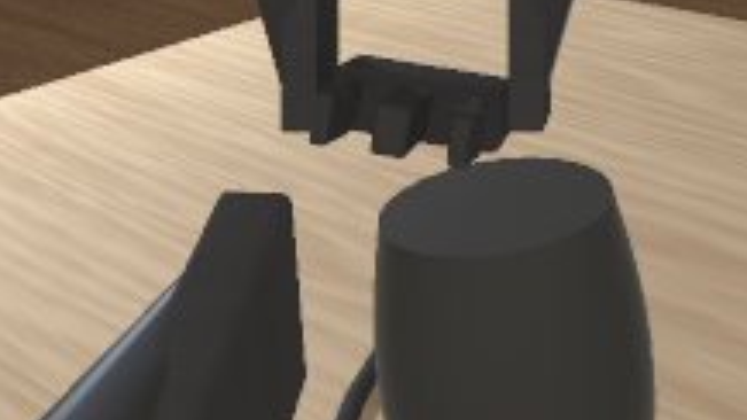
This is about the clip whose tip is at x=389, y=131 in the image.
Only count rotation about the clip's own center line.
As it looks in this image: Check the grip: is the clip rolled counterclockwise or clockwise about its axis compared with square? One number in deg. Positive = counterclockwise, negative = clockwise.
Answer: -9
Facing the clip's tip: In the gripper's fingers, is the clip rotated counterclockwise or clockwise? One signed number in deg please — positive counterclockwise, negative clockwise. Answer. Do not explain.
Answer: -9
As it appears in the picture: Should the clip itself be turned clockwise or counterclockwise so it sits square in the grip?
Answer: counterclockwise
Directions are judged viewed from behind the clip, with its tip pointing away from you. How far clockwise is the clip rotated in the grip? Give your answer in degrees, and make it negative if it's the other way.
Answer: -9
